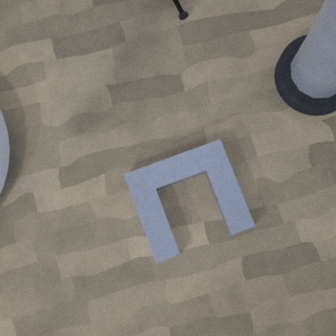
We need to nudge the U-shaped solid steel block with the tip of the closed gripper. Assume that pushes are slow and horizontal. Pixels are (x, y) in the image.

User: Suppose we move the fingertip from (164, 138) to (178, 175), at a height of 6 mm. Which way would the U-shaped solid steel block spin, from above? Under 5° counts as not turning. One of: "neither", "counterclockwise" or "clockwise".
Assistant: neither
